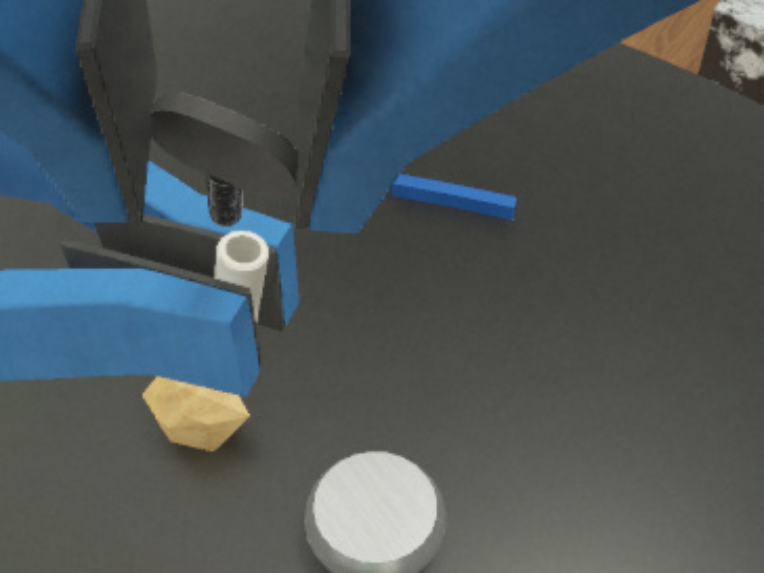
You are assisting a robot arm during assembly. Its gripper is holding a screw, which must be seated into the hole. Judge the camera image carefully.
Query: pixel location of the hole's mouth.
(243, 249)
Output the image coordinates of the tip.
(225, 212)
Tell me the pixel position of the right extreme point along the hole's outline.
(261, 251)
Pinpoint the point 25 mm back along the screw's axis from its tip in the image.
(224, 131)
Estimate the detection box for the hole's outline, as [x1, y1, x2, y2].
[225, 235, 261, 263]
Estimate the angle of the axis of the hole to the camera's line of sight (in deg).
38.8°
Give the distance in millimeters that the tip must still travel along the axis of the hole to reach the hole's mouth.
9.4 mm
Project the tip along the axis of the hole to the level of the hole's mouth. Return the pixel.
(221, 251)
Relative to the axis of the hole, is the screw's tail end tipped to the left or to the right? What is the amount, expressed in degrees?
left, 2.3°
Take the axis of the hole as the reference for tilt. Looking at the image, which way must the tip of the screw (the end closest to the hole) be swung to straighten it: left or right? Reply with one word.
left
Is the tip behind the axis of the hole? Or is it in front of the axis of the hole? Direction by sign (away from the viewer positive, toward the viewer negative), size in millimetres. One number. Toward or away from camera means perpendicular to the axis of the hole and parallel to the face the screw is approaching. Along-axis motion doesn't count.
-0.9
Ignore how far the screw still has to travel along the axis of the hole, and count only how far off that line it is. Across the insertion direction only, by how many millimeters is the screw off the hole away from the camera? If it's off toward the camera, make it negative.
-0.9 mm
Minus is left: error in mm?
-3.3 mm
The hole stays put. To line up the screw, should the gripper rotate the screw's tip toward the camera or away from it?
Rotate the tip 18.1° toward the camera.
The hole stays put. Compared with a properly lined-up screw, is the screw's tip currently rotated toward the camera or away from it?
The tip is rotated 18.1° away from the camera.
